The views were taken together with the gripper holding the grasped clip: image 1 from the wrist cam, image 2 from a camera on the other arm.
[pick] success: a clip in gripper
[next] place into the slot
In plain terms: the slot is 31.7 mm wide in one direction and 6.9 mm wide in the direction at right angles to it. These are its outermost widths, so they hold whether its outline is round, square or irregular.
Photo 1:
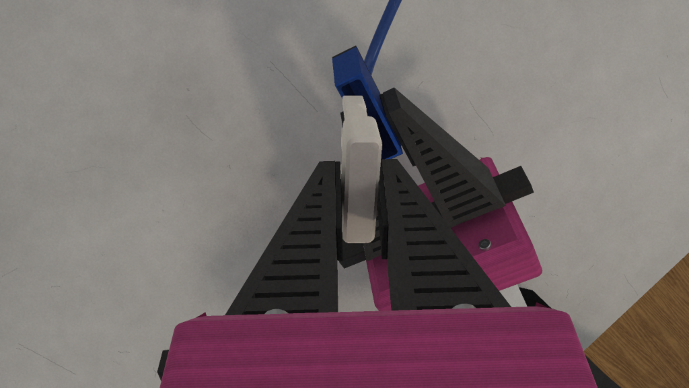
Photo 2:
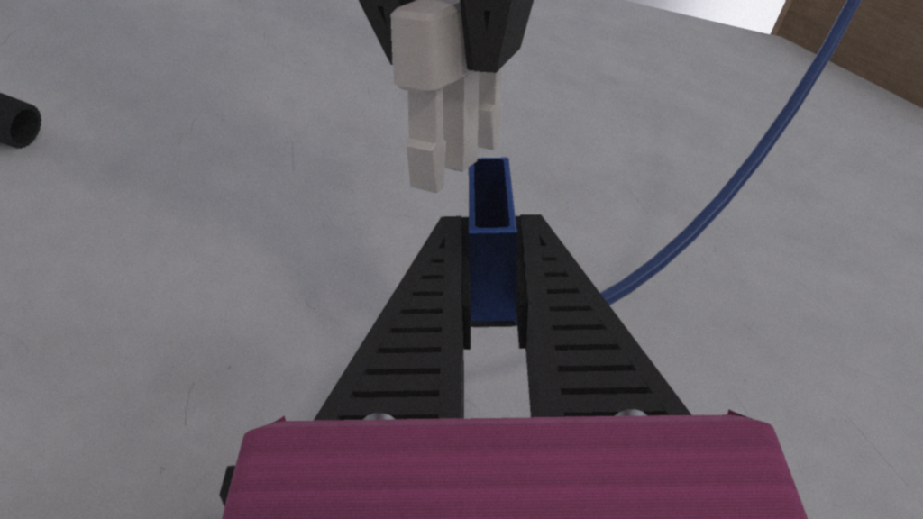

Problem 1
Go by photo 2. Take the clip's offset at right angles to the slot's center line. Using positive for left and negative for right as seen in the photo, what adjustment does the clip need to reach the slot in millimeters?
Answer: -7.0 mm
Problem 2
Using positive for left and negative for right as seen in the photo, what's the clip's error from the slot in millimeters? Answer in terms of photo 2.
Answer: +7.0 mm
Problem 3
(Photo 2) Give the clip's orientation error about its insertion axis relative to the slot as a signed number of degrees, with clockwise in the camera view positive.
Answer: 28°
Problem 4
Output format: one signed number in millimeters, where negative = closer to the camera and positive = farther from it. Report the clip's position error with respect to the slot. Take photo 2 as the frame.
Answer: 1.5
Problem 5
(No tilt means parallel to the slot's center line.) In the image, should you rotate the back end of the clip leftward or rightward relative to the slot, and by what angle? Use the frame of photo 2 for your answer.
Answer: Leftward, 2°
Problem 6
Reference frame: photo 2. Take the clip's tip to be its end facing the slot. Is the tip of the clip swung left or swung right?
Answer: It's swung left.
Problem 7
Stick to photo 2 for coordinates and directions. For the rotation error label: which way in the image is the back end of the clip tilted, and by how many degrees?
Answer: Right, 2°
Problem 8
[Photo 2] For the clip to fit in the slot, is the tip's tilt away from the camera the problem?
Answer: No
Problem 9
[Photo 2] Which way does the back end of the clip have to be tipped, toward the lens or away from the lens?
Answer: Toward the lens
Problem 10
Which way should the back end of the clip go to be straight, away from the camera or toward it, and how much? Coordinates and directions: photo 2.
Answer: Toward the camera, 2 degrees.
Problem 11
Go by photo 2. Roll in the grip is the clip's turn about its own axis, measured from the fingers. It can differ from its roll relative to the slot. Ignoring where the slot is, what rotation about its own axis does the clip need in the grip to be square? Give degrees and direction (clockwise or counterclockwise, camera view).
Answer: 4° counterclockwise
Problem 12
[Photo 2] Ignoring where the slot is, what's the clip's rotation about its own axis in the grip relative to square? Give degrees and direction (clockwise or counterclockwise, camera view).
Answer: 4° clockwise
